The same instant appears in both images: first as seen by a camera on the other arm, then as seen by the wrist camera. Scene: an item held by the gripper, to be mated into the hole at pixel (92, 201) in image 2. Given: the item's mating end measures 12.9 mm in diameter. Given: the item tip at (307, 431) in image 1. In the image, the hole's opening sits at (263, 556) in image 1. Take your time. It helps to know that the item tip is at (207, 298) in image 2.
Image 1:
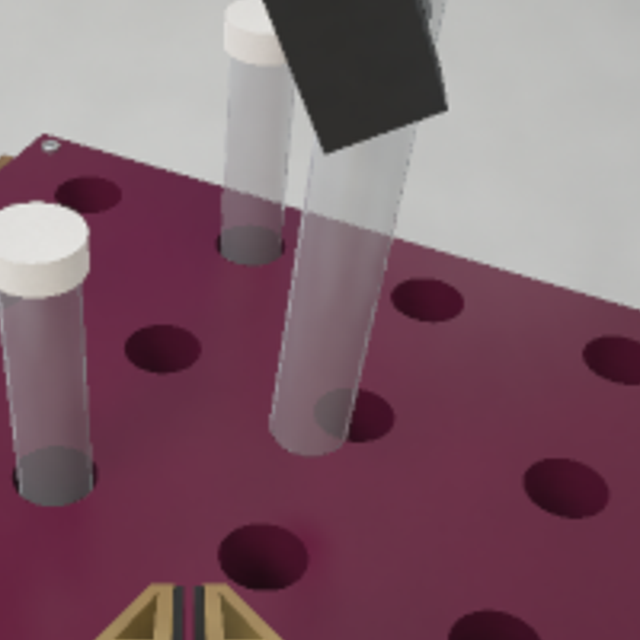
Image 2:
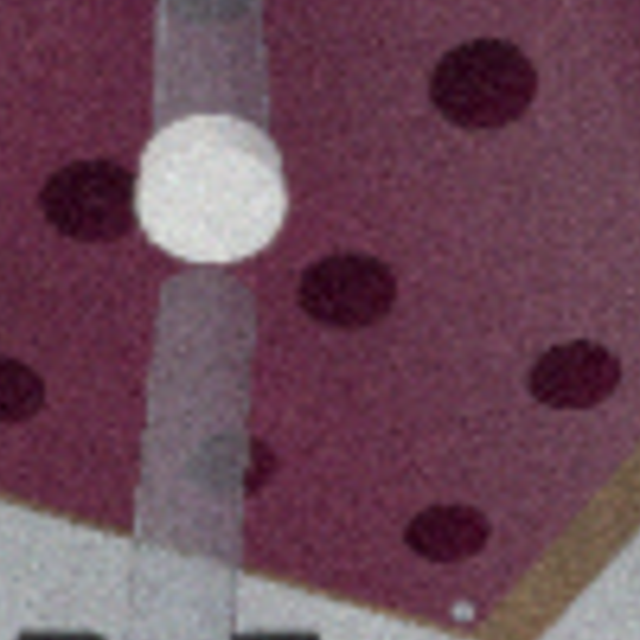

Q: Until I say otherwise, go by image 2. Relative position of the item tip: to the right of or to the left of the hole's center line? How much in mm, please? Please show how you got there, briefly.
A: Tip at (207, 298), hole at (92, 201)
Gap along the axis ≈ 13.9 mm
Pushed straight in, it lands at (207, 236)
Its miss has a component of 115.5 px to the right
Scale that way ≈ 7.03 px/mm
Offset = 115.5 / 7.03 = 16.4 mm
=> Right, 16.4 mm
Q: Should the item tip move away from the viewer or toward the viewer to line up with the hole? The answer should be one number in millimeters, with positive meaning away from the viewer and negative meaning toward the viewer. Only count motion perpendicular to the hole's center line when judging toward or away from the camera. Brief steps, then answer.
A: Image 2: tip at (207, 298), hole at (92, 201)
Image 1: tip at (307, 431), hole at (263, 556)
Let g be the gap along the axis, d the offset away from image 2's camera, and s the offset to the right in image 2
s ≈ 16.4 mm
In image 2 it looks 12.0 mm out along the axis: 0.6 g + 0.8 d - 0.04 s = 12.0
In image 1 it looks 5.2 mm across the axis (right is positive): 1.0 d - 0.01 s = 5.2
Solving: g = 13.9 mm, d = 5.4 mm
=> -5.4
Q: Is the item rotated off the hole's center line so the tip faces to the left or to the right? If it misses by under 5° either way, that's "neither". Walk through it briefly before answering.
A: Tip at (207, 298)
50 mm back along its center line: (183, 584)
If it were straight, that would be at (206, 575)
The difference has a component of 22.7 px to the left
At about 8.48 px/mm, that's 22.7 / 8.48 = 2.7 mm
Its back end leans asin(2.7 / 50) = 3° that way, so its tip points to the right
=> neither
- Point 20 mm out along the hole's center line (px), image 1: (272, 470)
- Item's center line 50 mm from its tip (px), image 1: (358, 170)
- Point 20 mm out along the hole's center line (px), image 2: (85, 292)
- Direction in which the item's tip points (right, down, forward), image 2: [0.07, -0.77, 0.63]
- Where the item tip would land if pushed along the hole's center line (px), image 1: (300, 490)
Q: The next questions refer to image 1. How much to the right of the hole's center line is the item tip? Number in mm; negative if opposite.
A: 4.9
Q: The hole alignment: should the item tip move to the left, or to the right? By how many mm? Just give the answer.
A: Left, 4.9 mm
